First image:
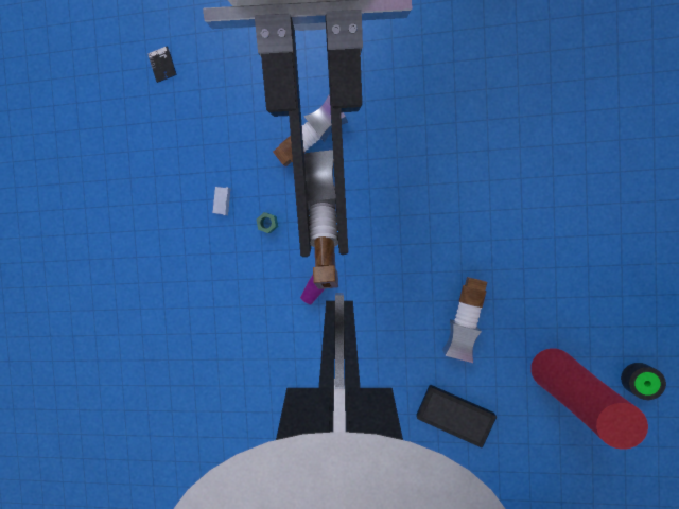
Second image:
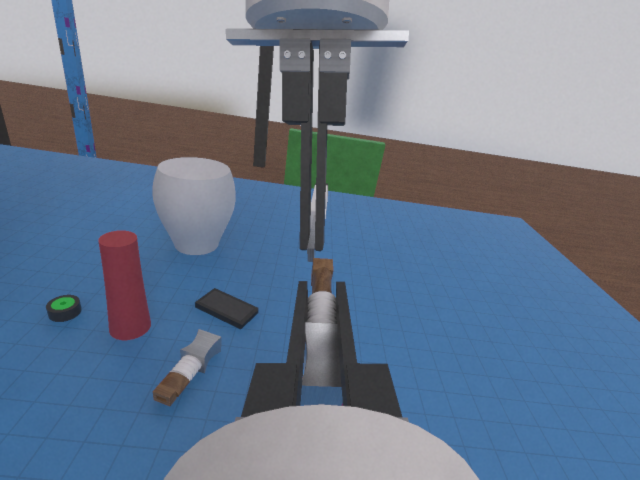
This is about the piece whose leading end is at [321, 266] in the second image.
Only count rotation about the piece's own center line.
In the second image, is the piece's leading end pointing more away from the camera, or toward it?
away

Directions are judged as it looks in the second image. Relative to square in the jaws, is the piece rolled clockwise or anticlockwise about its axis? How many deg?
clockwise, 5 degrees
